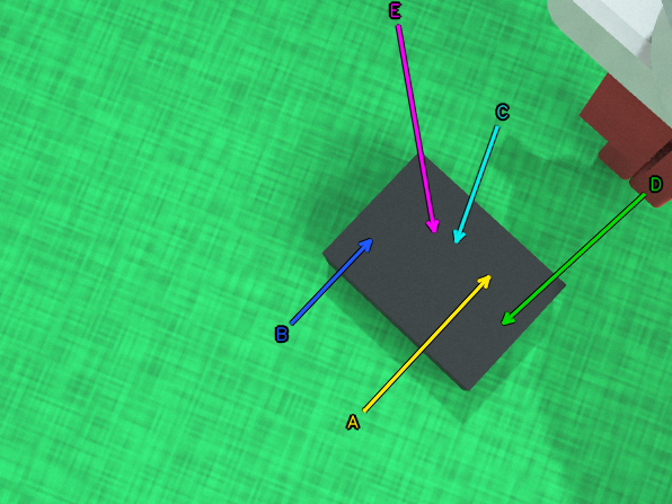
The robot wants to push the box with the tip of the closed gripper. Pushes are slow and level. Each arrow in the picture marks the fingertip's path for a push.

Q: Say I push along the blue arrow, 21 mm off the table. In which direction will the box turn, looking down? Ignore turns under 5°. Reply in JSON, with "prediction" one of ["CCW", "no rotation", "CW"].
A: {"prediction": "CW"}
